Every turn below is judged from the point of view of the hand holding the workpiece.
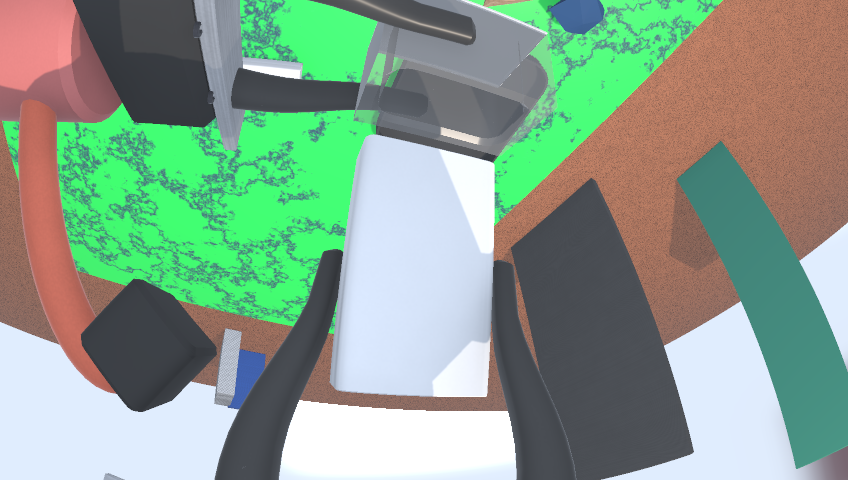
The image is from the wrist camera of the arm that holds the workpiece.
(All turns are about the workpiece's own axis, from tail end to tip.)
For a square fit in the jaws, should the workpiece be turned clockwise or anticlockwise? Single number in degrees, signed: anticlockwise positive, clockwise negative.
20
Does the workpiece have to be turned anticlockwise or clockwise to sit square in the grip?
Anticlockwise
